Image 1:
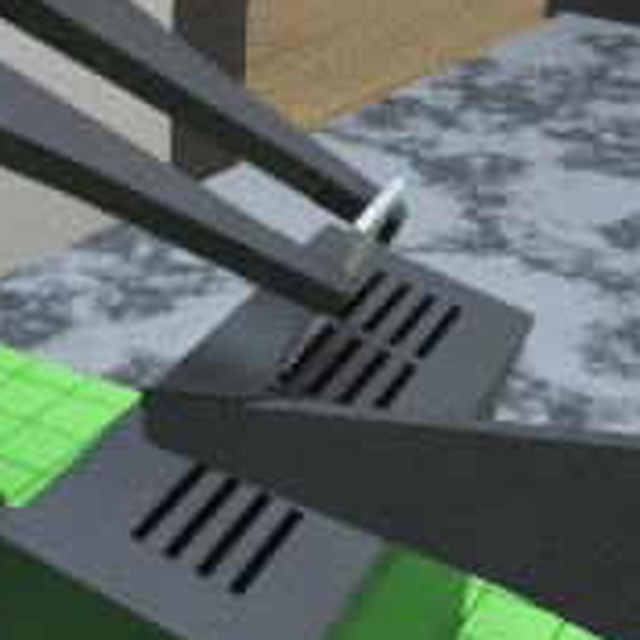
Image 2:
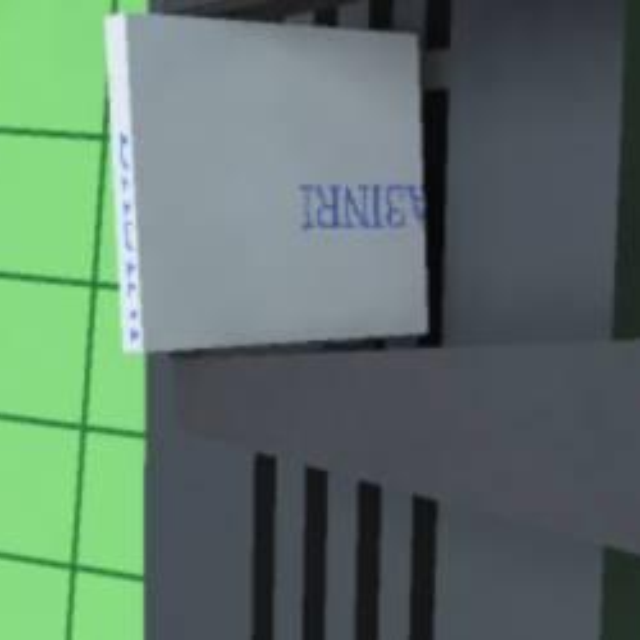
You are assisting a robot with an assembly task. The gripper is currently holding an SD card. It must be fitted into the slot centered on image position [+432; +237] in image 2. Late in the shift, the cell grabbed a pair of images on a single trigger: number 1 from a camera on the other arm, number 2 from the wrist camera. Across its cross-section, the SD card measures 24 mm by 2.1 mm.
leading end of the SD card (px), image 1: (302, 341)
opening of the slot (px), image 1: (308, 352)
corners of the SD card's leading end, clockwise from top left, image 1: (318, 311), (328, 317), (284, 372), (274, 366)
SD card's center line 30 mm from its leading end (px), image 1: (375, 211)
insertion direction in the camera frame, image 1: [-0.21, 0.79, 0.58]
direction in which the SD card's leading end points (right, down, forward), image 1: [-0.35, 0.73, 0.59]
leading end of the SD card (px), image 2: (414, 186)
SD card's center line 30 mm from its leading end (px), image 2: (142, 185)
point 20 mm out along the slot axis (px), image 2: (294, 232)
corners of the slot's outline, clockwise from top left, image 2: (423, 89), (449, 88), (441, 383), (415, 382)
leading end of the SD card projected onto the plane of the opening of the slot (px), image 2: (442, 188)
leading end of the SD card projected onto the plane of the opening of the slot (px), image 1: (295, 359)
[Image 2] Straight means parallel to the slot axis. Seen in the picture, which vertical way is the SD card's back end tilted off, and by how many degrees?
Down, 2.4°
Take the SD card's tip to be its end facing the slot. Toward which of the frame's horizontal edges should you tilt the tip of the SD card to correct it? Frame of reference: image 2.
Toward the bottom edge
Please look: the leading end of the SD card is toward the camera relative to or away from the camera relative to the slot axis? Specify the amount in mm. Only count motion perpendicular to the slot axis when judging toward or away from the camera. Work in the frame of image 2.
toward, 0.6 mm
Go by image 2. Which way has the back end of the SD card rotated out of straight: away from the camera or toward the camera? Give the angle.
Away from the camera, 8.5°
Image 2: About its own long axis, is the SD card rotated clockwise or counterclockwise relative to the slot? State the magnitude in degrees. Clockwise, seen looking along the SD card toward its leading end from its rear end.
counterclockwise, 3.3°
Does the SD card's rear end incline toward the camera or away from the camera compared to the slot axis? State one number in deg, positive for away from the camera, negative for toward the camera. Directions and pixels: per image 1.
-0.2
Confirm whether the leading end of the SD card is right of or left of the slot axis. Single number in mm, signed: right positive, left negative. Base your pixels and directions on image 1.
-1.7
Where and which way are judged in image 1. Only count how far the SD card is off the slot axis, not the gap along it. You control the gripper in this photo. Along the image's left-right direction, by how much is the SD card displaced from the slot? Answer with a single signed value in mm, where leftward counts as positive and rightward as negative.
+1.7 mm
